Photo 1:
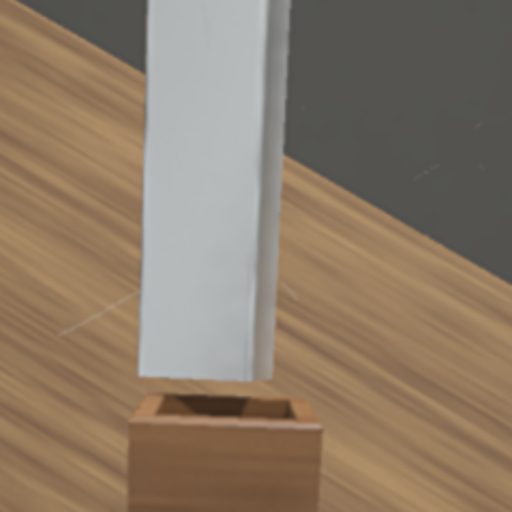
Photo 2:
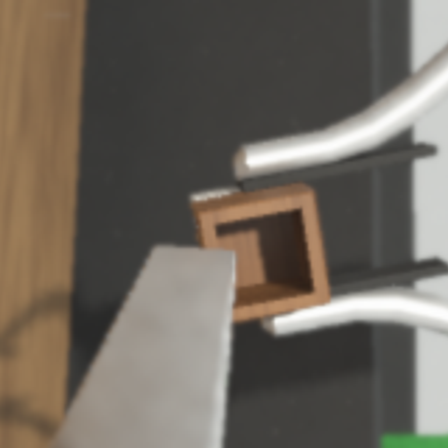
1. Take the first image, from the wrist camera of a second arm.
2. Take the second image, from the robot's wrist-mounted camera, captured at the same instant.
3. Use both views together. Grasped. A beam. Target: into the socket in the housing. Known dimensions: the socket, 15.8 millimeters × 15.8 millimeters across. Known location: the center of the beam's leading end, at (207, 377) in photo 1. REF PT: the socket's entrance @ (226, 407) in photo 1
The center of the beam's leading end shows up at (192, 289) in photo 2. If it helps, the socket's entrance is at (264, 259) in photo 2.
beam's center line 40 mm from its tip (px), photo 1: (219, 59)
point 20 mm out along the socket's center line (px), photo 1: (232, 232)
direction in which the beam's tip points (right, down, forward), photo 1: [-0.04, 0.99, 0.14]
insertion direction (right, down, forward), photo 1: [-0.04, 0.97, 0.23]
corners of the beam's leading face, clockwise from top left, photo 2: (152, 245), (236, 250), (231, 332), (148, 327)
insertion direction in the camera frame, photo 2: [0.02, -0.26, 0.97]
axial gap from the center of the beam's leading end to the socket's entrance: 2 mm
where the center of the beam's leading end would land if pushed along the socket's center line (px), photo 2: (191, 287)
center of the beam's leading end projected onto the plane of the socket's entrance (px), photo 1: (206, 390)

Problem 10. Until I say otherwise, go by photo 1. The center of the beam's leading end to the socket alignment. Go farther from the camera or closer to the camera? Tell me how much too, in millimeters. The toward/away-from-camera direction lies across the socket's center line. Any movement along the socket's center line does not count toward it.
closer, 14 mm

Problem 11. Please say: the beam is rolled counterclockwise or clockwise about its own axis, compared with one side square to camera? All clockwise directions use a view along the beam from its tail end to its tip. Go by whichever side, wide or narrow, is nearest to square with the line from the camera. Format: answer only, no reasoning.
clockwise

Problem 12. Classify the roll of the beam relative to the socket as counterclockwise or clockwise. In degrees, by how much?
clockwise, 13°

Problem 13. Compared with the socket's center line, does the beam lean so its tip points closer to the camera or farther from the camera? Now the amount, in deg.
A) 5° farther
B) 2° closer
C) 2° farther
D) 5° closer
D

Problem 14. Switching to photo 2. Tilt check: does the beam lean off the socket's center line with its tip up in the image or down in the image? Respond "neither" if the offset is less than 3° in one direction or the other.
neither

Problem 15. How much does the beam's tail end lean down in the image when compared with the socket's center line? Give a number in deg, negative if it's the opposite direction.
+1

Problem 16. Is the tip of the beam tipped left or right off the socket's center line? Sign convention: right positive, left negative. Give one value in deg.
+5

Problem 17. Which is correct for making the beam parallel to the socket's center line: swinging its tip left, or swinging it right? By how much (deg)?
left, 5°
